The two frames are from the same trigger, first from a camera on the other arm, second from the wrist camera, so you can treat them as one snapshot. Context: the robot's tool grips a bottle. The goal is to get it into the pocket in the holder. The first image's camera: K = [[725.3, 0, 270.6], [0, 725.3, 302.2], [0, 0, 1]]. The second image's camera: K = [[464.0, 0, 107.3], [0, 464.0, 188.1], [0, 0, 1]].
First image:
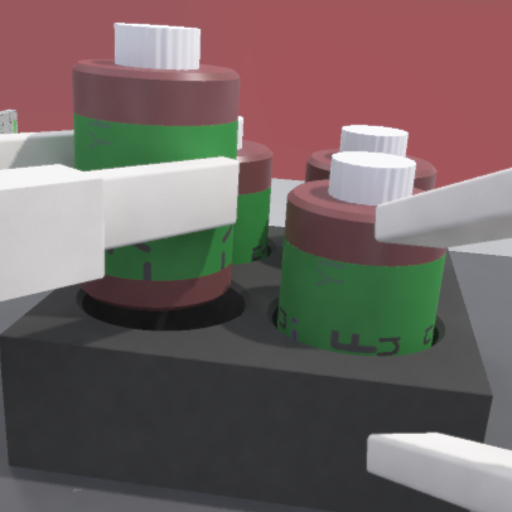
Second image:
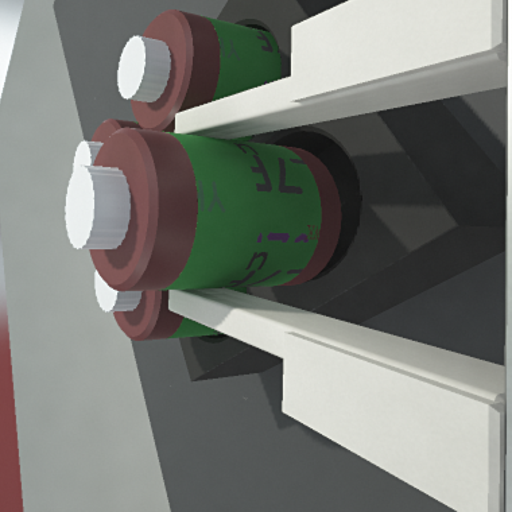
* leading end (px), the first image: (155, 284)
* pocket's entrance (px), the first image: (165, 296)
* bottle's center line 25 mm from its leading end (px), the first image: (156, 217)
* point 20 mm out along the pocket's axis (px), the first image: (165, 242)
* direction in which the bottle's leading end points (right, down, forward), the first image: [-0.06, 0.93, 0.37]
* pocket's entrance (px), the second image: (292, 203)
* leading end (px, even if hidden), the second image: (286, 215)
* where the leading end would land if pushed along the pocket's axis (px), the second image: (292, 215)
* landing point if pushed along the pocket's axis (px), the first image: (155, 292)
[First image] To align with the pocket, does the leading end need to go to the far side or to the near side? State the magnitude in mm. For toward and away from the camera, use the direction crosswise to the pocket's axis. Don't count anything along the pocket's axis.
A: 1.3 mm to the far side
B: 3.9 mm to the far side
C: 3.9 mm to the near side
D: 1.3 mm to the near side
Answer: C
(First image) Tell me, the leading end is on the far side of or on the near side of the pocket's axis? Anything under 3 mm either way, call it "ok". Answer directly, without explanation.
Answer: far side
